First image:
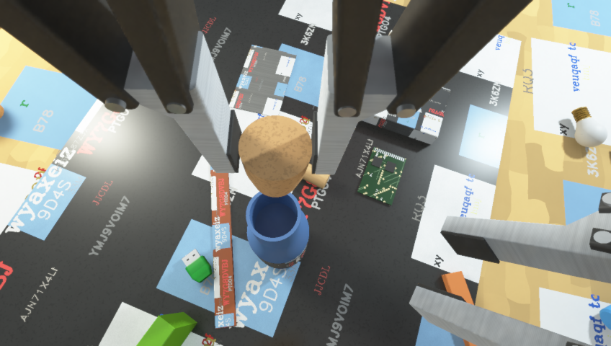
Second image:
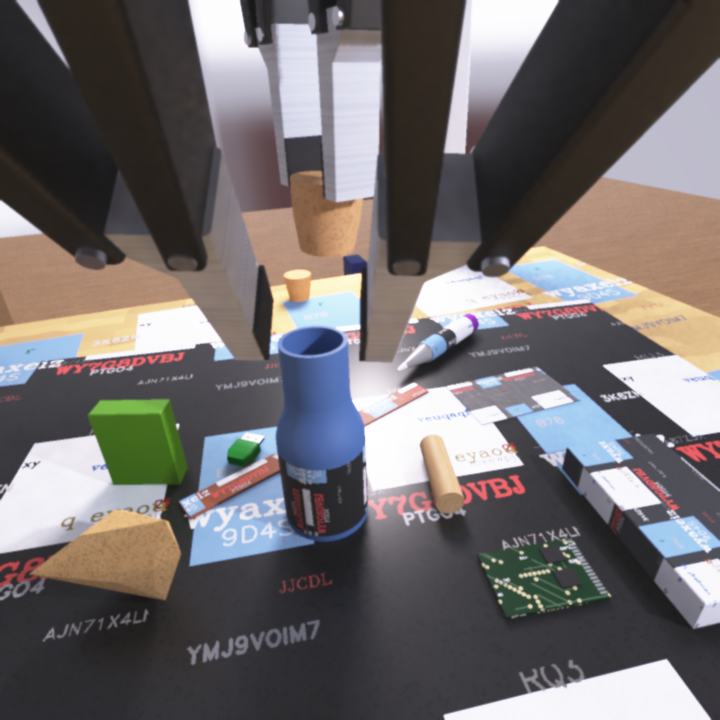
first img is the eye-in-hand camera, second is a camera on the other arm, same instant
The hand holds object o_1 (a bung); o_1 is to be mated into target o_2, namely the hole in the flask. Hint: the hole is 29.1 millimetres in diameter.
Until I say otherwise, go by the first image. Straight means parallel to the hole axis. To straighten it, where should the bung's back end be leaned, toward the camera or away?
It should be leaned toward the camera.

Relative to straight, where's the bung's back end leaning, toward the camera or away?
It's leaning away from the camera.

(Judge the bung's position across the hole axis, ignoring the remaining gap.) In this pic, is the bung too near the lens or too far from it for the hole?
Too far

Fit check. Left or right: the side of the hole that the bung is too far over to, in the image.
Right

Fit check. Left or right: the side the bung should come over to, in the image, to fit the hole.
Left

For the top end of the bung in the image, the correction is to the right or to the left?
left
